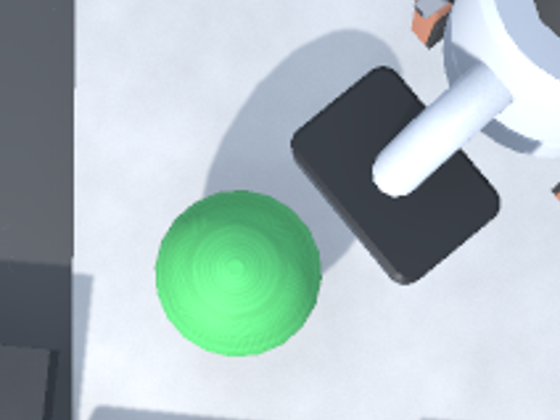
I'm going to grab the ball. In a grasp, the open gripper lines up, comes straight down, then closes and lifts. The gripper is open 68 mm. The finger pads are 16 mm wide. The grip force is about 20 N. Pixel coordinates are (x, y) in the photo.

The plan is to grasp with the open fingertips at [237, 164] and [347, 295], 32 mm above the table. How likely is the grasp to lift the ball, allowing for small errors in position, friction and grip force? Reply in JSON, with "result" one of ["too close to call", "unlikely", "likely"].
{"result": "too close to call"}
